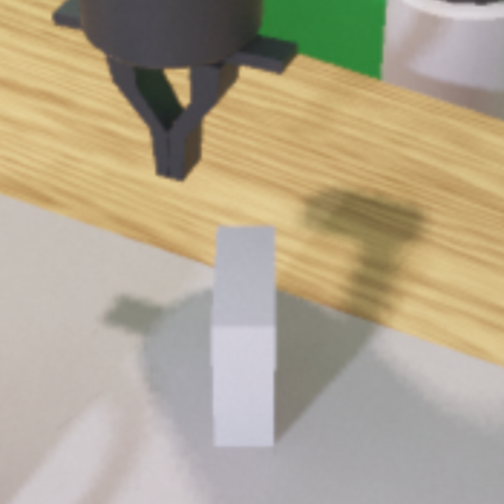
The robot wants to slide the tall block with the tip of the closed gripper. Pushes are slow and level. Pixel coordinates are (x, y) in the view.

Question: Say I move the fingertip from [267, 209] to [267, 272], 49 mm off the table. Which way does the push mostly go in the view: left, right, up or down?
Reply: down

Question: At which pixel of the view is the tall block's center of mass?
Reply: [245, 336]

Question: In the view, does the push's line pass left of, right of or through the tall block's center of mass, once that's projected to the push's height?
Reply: Right of it

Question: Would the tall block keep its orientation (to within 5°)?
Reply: No
